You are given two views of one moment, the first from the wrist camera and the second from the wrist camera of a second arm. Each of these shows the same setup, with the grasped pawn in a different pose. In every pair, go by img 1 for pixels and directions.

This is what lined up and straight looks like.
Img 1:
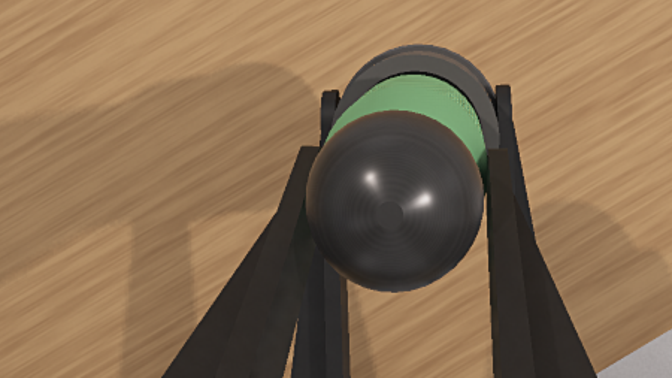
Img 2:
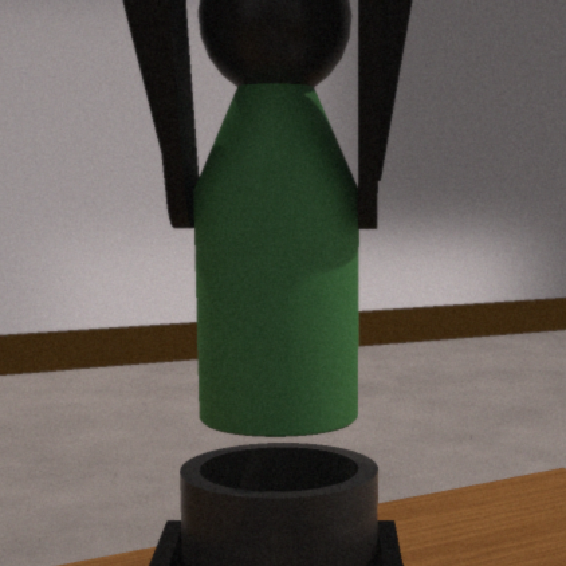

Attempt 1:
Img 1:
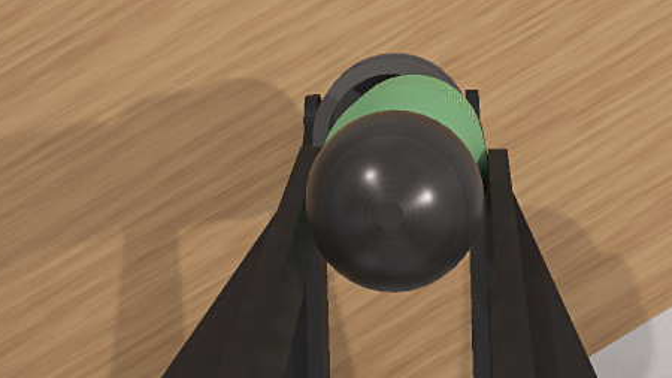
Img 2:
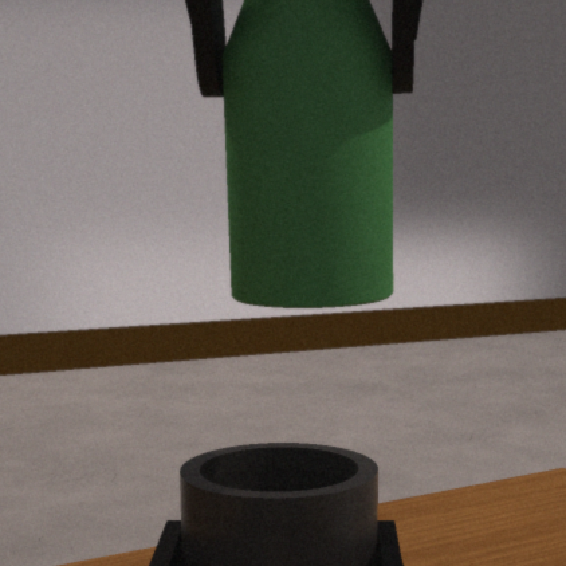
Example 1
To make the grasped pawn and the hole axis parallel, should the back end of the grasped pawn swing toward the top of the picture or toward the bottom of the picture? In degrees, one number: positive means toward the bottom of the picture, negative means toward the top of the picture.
-2
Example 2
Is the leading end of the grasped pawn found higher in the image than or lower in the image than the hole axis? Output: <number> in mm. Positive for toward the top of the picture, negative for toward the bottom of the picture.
0
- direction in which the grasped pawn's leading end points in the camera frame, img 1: [0.00, 0.06, 1.00]

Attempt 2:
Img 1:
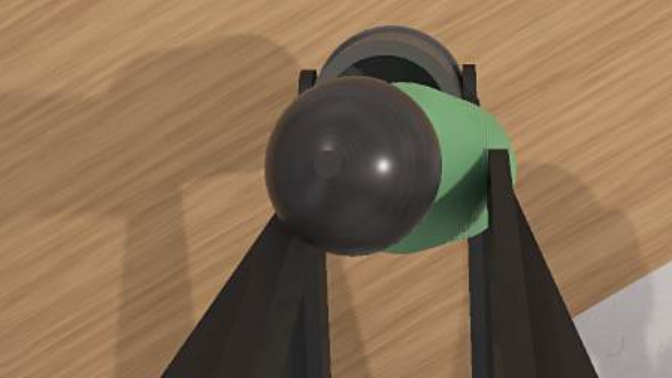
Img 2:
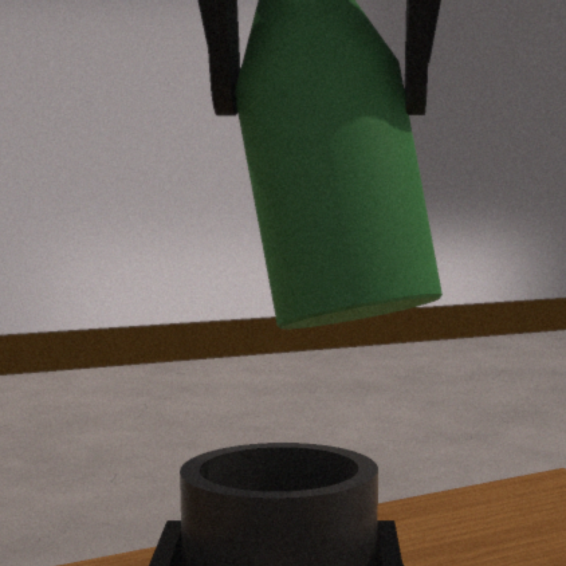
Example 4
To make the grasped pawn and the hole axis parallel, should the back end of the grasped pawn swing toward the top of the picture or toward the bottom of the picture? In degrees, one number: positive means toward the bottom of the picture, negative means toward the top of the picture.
+11
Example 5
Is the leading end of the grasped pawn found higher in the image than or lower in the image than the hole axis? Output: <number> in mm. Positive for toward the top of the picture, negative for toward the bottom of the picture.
-6
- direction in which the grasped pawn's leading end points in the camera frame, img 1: [0.19, 0.20, 0.96]
